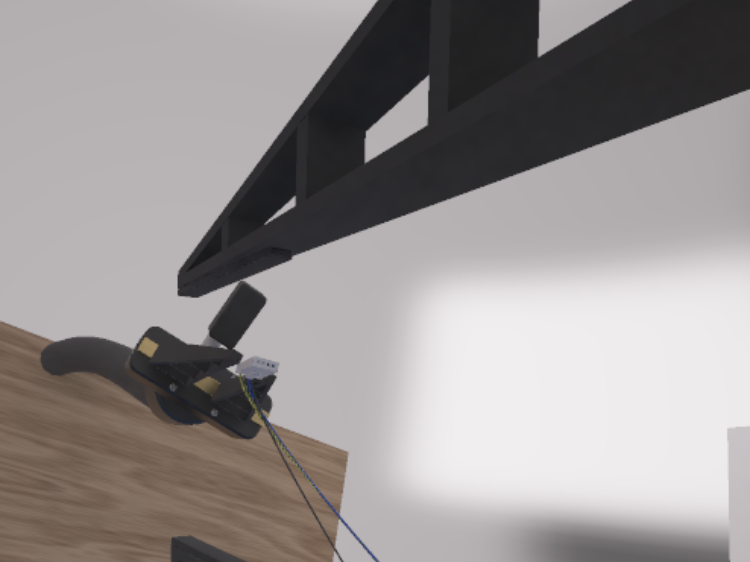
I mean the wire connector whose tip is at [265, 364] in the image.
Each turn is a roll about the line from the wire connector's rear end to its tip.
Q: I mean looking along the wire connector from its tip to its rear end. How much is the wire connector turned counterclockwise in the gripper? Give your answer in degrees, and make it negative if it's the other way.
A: +16

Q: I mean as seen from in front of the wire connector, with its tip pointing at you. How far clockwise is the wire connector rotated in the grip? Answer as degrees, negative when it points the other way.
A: -16
